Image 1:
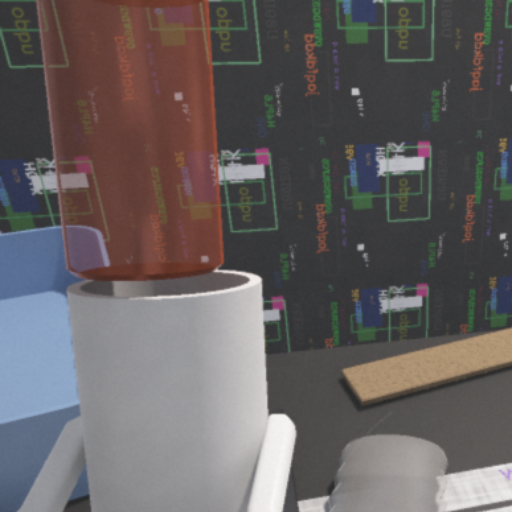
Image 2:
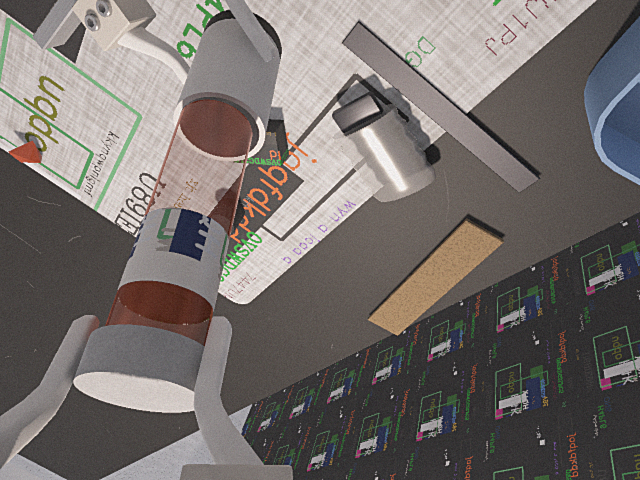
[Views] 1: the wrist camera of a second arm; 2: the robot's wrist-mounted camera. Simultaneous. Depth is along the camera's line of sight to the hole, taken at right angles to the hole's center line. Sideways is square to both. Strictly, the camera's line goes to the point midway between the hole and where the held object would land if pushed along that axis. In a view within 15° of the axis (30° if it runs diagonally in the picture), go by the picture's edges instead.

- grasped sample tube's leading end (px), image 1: [149, 270]
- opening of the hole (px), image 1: [168, 282]
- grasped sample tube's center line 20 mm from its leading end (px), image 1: [137, 133]
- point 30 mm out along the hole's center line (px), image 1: [152, 77]
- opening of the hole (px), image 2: [219, 129]
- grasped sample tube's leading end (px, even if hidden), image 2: [216, 126]
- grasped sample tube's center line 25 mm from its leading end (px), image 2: [198, 191]
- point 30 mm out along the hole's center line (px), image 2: [198, 206]
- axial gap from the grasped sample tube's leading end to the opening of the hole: 2.1 mm
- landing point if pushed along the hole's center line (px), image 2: [218, 121]
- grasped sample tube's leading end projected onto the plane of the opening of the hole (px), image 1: [150, 284]
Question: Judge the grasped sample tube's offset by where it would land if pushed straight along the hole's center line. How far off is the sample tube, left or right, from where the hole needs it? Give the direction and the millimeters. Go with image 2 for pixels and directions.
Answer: 1.1 mm left
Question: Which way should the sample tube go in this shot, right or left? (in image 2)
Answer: It should go right.
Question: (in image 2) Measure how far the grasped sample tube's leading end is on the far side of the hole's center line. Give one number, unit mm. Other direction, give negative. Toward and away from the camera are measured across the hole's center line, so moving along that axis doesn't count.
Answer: -2.8
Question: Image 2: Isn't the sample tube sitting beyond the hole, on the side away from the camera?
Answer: No
